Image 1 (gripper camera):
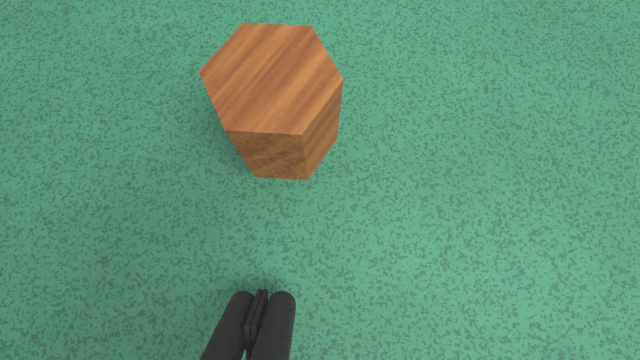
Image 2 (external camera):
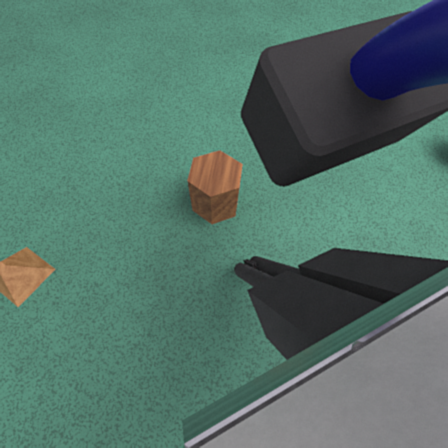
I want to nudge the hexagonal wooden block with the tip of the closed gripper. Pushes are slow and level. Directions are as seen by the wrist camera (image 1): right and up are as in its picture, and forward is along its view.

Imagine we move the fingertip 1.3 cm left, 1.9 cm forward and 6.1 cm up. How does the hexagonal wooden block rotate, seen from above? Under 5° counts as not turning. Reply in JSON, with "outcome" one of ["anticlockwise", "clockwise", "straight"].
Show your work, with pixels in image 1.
The push goes from (263, 303) to (237, 118).
In image 1, it goes mostly up.
The center of mass is at (279, 111). Projected to the push's height, it's at (283, 125).
The push's line passes left of the center of mass.
Pushing up, left of the center of mass, turns it clockwise.
Answer: {"outcome": "clockwise"}
